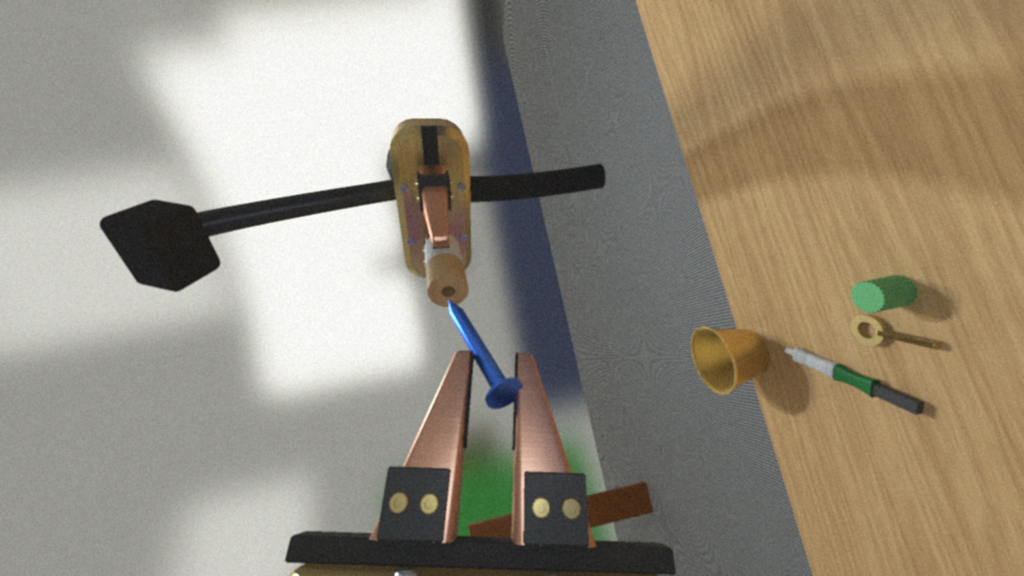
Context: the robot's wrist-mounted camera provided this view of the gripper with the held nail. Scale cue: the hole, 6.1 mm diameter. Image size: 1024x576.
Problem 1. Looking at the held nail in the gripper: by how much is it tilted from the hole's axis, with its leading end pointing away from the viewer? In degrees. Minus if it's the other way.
-1
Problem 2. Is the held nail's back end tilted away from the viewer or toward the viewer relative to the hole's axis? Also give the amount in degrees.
Away, 1°
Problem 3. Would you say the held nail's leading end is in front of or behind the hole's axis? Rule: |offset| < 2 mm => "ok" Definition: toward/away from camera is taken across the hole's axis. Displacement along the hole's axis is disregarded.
In front
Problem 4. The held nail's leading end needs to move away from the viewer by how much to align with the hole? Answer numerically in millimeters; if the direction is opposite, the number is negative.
4
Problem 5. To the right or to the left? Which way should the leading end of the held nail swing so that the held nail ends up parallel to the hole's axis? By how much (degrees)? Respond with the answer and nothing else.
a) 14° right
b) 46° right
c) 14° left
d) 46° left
a
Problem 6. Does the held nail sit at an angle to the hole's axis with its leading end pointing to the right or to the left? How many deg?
Left, 14°
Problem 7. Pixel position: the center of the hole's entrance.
(448, 291)
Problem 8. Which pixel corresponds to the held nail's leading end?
(449, 300)
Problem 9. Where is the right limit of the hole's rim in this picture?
(455, 290)
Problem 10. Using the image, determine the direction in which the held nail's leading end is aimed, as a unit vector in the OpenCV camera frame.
[-0.46, -0.54, 0.71]
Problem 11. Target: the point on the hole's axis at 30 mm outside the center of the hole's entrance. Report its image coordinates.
(455, 338)
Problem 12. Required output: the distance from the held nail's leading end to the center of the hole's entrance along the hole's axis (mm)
12 mm
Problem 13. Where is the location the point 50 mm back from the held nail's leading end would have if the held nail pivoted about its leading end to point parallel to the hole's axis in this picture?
(464, 403)
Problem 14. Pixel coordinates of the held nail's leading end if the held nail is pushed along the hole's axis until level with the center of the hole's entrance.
(447, 283)
